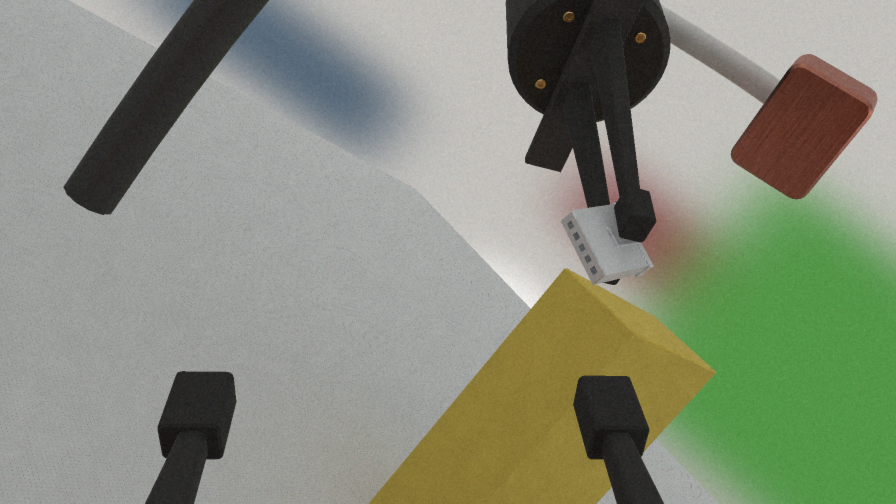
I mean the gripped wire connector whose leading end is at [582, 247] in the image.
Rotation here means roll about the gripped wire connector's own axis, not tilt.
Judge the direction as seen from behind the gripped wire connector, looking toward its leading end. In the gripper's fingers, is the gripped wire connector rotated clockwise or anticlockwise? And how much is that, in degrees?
Anticlockwise, 16°
